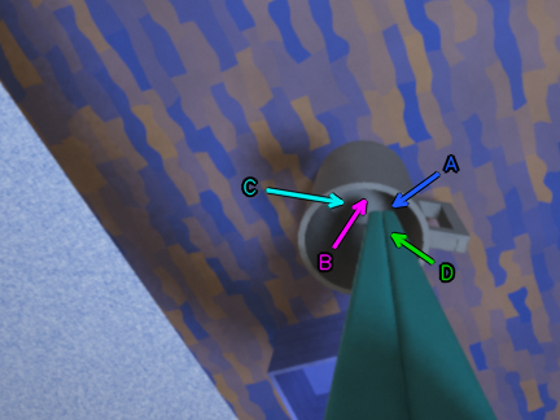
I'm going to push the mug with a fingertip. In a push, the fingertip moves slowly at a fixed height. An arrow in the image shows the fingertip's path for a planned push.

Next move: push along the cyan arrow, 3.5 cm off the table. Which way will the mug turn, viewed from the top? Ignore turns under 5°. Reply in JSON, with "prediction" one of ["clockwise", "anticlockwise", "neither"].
{"prediction": "neither"}
